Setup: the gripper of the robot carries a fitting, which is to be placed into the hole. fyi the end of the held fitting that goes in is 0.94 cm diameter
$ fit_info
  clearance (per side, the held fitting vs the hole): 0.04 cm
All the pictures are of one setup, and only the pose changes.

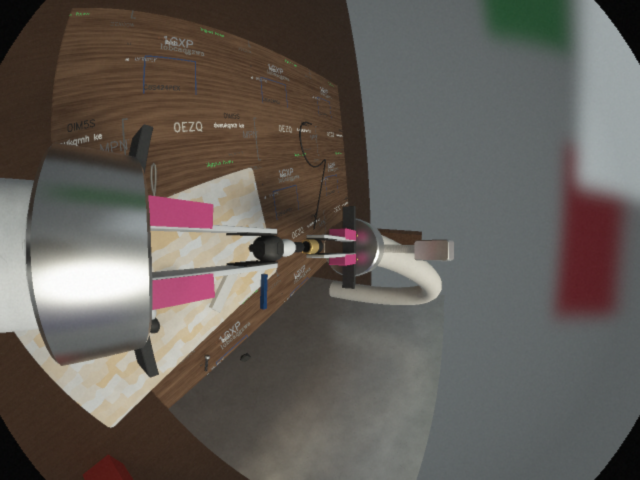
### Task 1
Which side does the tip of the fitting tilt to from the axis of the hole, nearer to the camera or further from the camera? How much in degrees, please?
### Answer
0°
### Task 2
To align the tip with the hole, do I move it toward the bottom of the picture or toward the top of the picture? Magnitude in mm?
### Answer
0 mm
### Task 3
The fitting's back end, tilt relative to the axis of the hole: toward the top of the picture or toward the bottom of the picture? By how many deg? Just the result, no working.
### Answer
0°

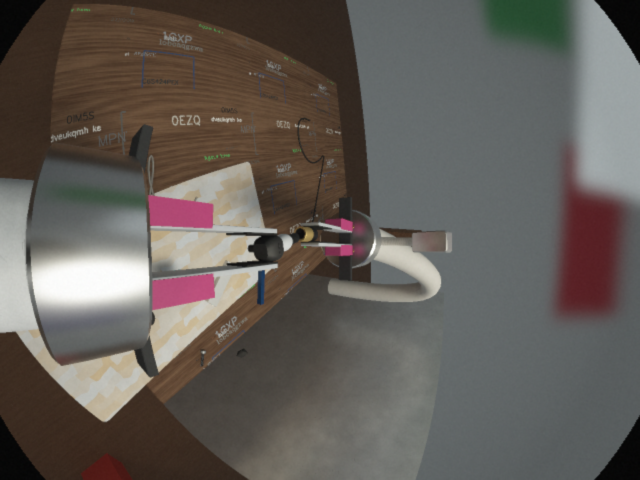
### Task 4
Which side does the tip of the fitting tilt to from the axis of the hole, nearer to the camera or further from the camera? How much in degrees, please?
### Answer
Further, 7°
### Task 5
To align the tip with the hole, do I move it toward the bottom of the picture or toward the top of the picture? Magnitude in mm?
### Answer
Up, 4 mm
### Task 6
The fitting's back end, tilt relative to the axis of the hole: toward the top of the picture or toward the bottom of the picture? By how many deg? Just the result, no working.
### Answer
Down, 11°

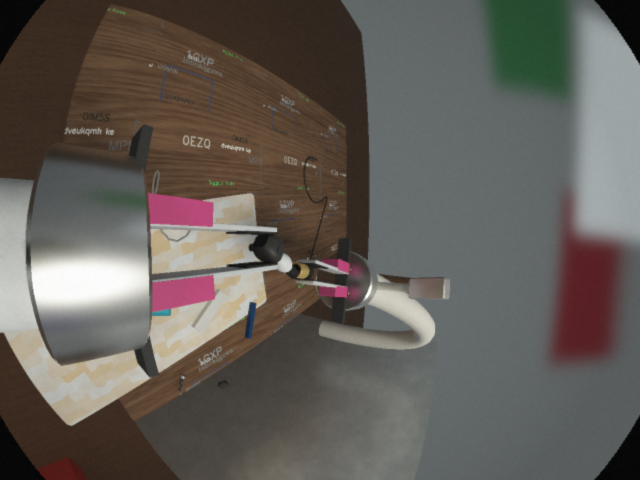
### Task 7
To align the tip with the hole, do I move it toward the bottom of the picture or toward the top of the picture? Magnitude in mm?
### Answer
Up, 4 mm
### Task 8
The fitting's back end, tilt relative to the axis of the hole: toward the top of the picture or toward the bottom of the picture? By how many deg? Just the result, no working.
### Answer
Up, 21°

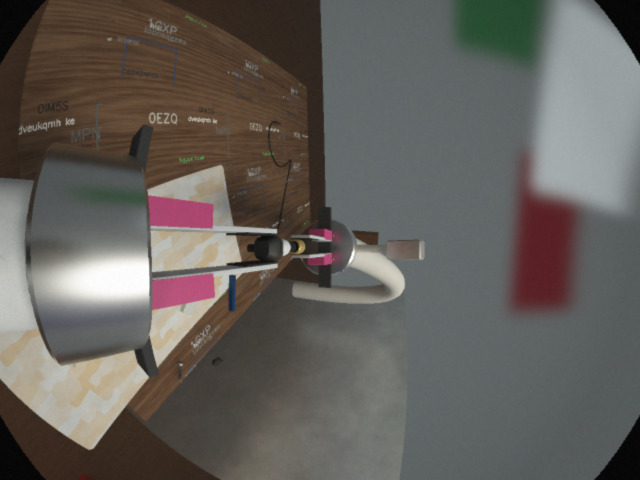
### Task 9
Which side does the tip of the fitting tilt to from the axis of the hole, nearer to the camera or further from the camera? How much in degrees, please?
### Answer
0°
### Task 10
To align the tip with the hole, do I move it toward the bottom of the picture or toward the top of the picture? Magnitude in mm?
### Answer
0 mm
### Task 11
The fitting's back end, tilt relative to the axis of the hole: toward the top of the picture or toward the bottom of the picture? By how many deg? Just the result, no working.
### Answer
0°

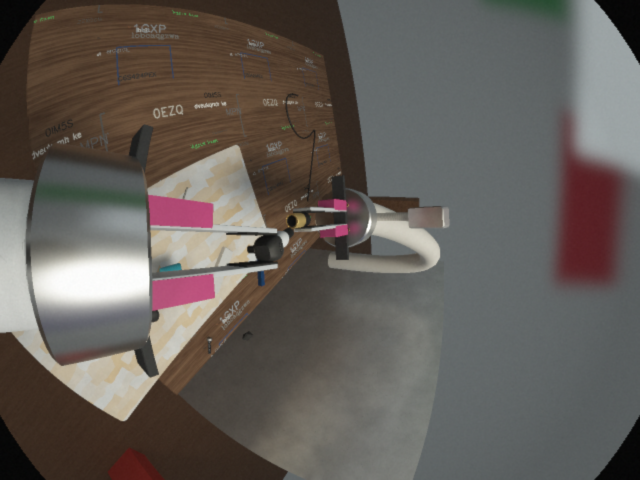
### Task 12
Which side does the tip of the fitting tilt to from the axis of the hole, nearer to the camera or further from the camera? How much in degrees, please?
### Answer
Further, 12°
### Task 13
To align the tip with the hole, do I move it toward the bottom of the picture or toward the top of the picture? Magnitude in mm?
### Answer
Up, 10 mm
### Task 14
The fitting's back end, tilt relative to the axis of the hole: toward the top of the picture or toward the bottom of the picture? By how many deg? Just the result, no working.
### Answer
Down, 11°

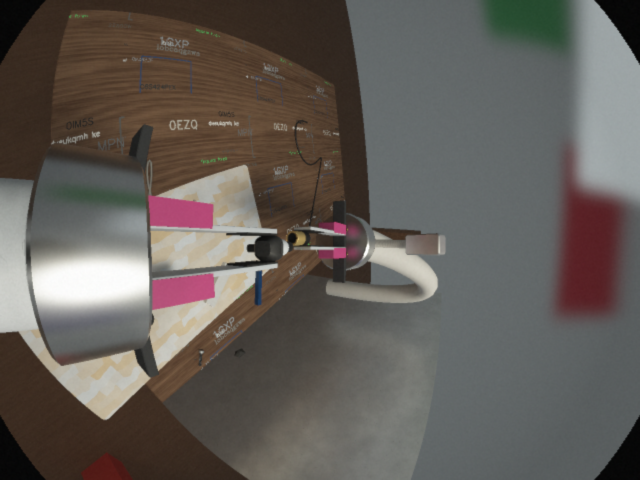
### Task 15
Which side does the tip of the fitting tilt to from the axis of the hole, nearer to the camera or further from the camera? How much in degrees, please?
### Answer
Further, 15°
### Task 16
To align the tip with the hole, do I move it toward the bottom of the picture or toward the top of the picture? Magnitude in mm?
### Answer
Up, 8 mm

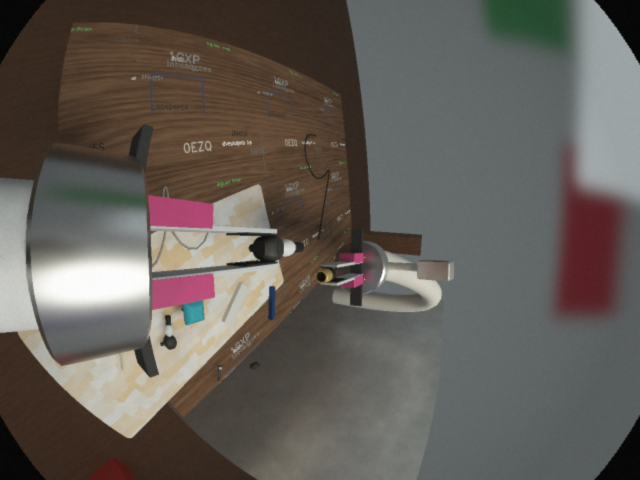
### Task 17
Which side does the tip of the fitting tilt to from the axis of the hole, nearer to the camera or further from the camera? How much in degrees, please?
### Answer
0°
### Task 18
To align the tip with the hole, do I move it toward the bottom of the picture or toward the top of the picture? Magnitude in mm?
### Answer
Down, 32 mm
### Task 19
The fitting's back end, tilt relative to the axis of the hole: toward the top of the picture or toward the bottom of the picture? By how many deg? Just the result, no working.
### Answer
0°

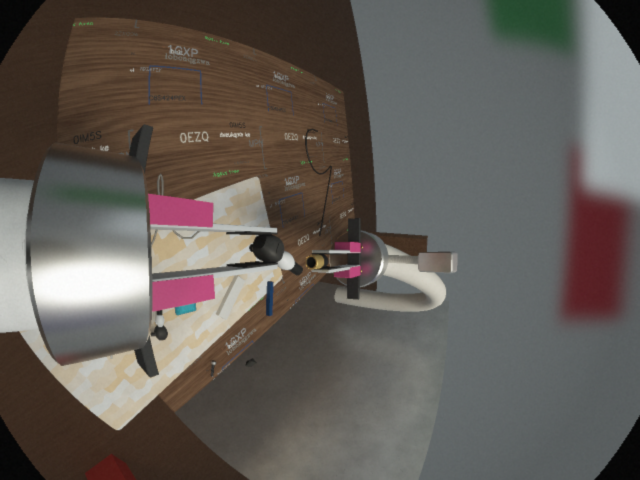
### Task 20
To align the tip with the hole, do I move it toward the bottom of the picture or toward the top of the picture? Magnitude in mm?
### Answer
Up, 6 mm
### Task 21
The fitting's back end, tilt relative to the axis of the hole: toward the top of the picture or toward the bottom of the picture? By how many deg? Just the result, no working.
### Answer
Up, 27°
